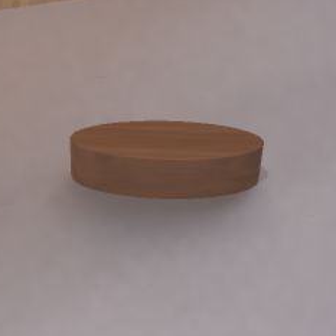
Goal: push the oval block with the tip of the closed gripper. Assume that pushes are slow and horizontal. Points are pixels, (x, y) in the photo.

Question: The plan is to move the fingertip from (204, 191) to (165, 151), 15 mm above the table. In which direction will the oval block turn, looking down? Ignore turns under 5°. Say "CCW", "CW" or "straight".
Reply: CCW
